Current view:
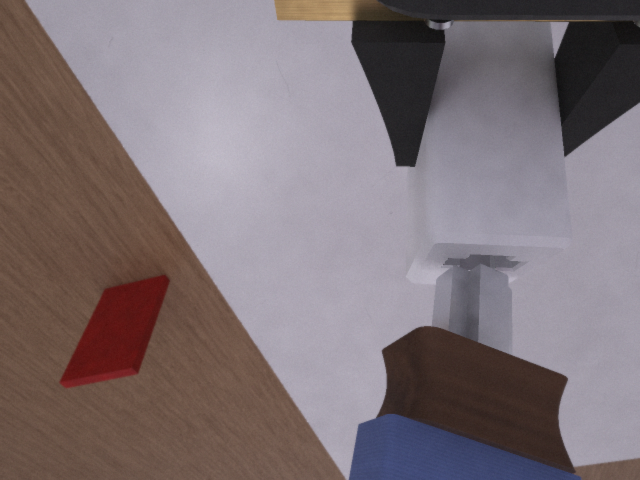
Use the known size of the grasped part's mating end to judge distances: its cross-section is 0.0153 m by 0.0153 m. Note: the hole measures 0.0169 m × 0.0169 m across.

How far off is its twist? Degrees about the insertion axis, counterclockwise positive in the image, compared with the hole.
-21
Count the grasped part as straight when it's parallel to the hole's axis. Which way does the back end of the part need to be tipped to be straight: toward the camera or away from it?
The back end needs to be tipped away from the camera.
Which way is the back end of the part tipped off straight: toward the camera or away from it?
The back end is tipped toward the camera.
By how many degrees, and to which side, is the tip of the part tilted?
3° to the right
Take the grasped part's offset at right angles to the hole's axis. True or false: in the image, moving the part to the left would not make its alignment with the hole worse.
False
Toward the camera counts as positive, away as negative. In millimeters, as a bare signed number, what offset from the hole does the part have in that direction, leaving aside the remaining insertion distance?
4.6
